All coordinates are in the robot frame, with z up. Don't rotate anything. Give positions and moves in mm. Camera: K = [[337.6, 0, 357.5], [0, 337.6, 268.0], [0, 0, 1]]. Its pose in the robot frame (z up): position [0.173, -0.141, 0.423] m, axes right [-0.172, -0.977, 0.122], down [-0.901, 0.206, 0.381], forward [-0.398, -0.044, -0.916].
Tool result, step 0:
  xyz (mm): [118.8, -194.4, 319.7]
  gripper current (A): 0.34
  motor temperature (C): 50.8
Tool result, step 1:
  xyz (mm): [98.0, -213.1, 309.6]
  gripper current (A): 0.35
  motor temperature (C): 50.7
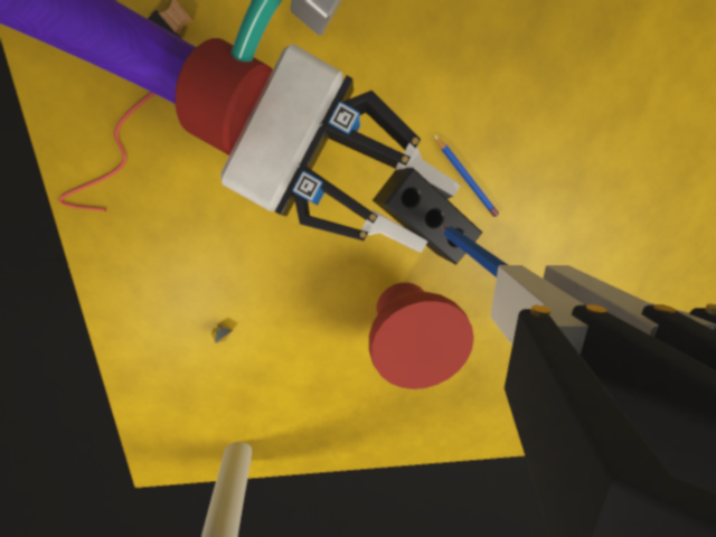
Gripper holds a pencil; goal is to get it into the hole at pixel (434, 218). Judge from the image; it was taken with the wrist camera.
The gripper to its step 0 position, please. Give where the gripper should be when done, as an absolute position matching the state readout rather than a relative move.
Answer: [118.8, -194.4, 319.7]
